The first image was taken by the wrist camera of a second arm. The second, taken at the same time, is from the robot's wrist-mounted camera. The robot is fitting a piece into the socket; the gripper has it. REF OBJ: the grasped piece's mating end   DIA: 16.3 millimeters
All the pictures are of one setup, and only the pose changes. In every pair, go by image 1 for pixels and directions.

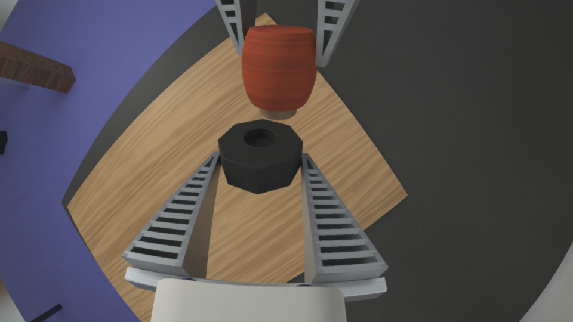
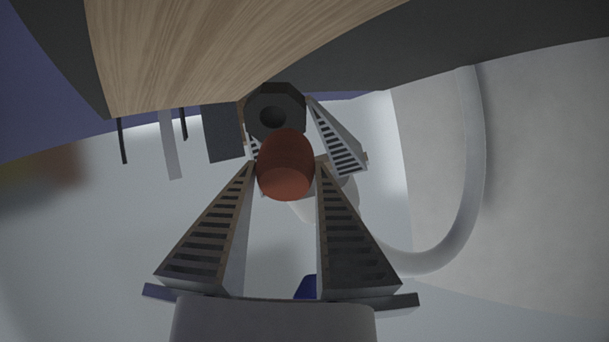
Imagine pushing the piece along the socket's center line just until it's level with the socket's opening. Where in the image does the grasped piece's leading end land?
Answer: (277, 144)

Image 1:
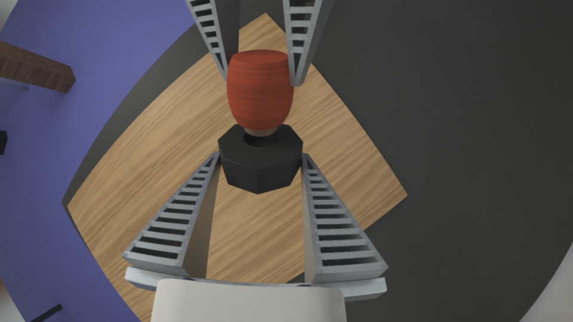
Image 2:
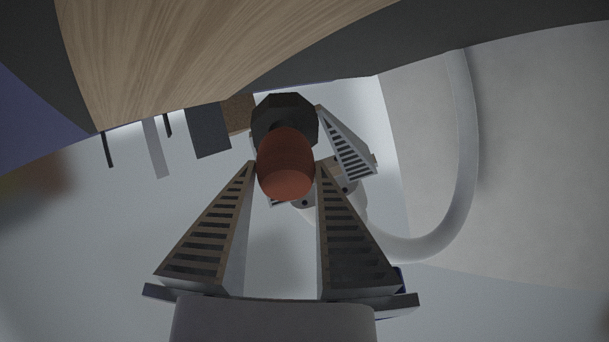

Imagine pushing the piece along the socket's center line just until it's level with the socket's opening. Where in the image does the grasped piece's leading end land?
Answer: (261, 136)

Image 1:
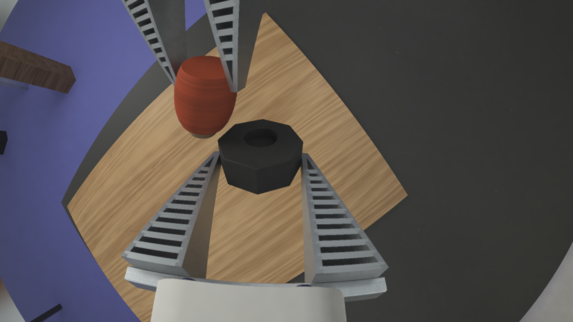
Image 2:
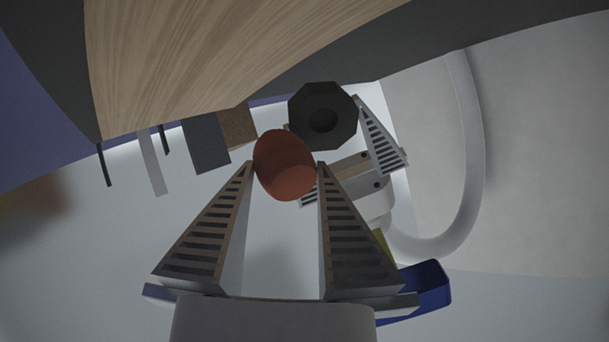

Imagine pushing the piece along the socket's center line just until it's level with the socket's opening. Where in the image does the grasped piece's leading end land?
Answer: (203, 132)

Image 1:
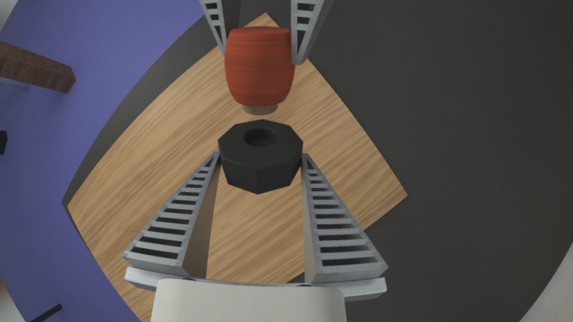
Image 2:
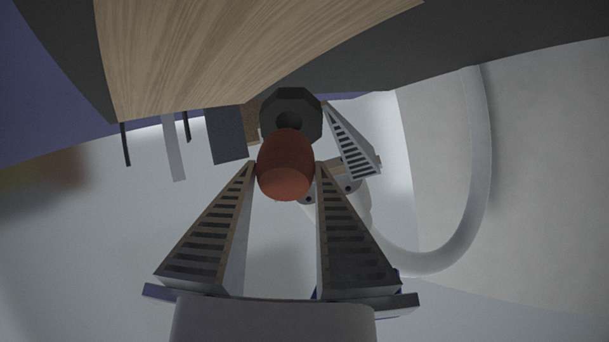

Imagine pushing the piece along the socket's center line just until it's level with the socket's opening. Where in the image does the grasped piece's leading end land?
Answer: (260, 136)

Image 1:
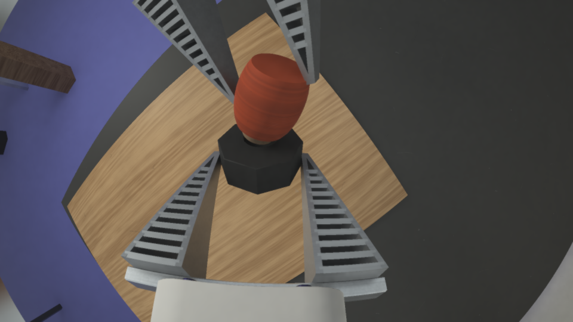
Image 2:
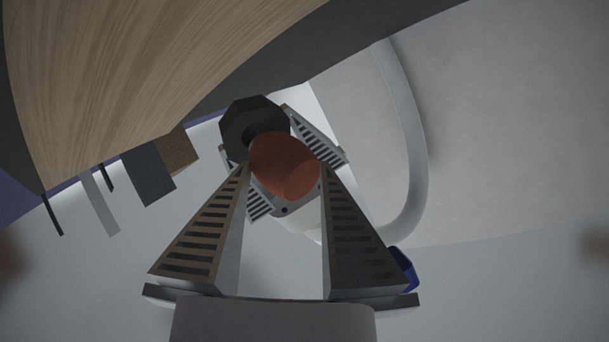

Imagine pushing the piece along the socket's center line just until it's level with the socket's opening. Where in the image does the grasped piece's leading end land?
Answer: (258, 140)

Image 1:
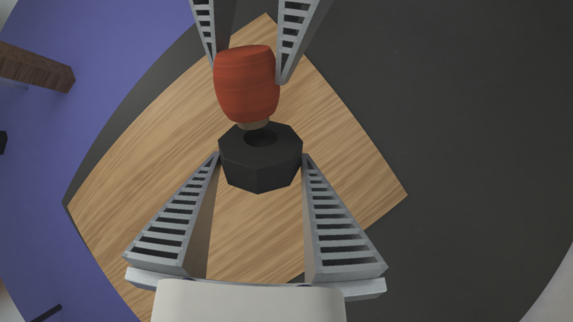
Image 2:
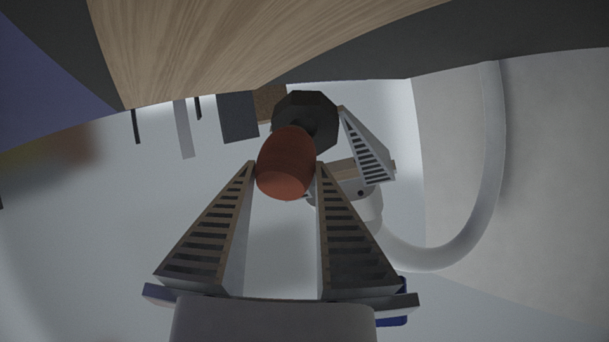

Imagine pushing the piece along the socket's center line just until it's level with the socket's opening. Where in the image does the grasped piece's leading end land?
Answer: (253, 133)
